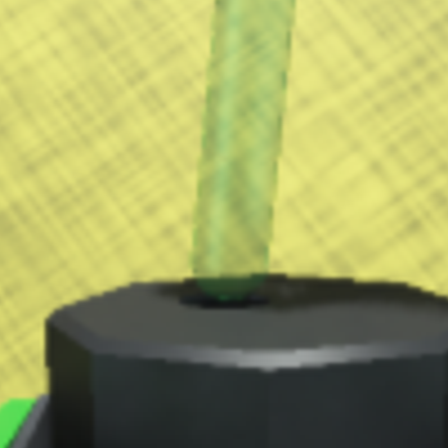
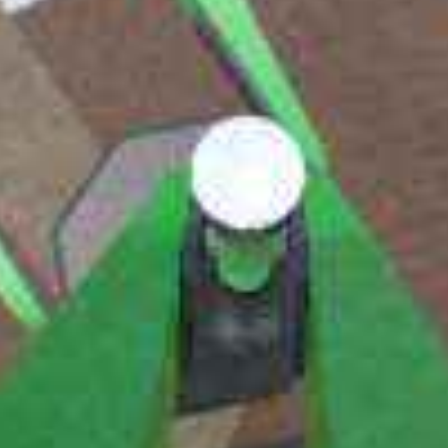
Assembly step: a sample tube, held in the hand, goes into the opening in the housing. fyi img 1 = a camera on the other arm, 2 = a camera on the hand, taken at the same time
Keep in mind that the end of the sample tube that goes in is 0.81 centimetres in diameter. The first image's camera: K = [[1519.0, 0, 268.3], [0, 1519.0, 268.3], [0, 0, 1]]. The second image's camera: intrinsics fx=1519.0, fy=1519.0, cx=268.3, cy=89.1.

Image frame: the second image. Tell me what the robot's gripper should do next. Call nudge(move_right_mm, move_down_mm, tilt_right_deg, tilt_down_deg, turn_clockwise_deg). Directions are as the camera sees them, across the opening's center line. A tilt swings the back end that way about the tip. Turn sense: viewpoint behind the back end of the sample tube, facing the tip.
nudge(0.1, 0.0, 6, -2, 0)
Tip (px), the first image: (225, 298)
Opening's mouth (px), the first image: (225, 300)
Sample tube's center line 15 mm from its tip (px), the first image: (239, 157)
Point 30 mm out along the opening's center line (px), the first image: (223, 12)
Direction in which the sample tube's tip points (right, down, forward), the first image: [-0.10, 0.98, 0.19]
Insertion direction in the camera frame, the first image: [0.00, 0.99, 0.16]
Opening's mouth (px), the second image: (245, 265)
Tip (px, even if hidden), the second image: (244, 265)
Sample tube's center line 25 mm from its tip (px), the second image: (245, 248)
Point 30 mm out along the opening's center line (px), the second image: (269, 237)
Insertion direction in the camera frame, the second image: [-0.12, 0.23, 0.97]
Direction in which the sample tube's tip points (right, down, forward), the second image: [-0.02, 0.20, 0.98]
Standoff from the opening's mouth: 0.2 mm
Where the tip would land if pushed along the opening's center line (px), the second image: (244, 265)
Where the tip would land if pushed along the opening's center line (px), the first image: (225, 300)
